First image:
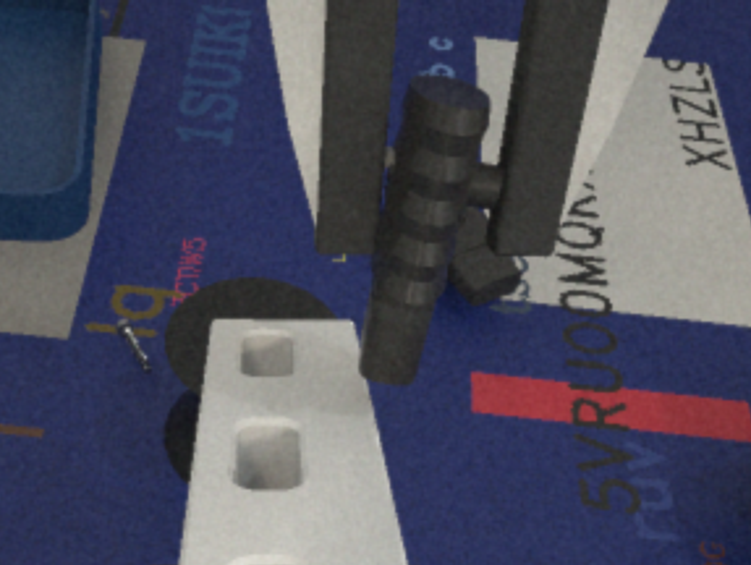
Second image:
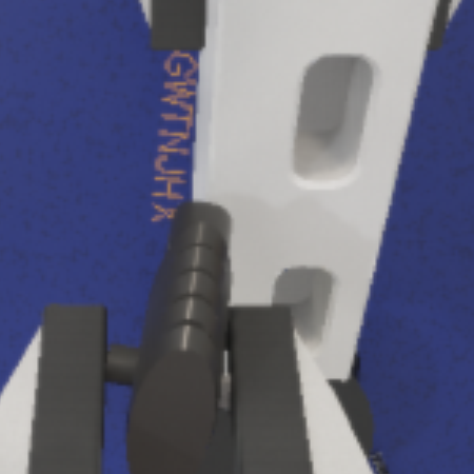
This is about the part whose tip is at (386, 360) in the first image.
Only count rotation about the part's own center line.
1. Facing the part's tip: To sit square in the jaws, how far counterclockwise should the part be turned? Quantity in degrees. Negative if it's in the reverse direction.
-7

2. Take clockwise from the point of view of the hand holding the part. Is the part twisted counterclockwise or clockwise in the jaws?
Clockwise

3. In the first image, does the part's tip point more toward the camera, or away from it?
Away
